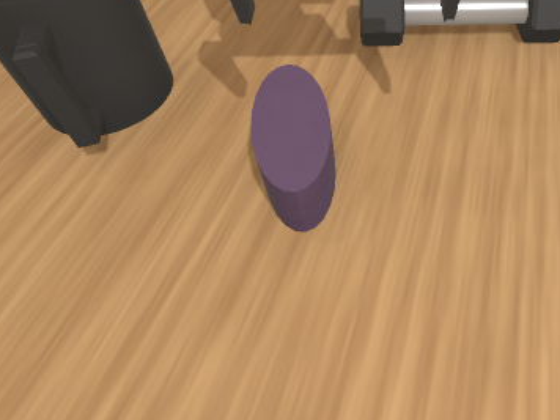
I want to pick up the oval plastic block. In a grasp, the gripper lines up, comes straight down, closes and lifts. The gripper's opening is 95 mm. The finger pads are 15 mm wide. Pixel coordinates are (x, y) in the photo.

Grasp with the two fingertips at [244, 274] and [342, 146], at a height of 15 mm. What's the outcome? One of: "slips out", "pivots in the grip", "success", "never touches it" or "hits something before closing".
hits something before closing
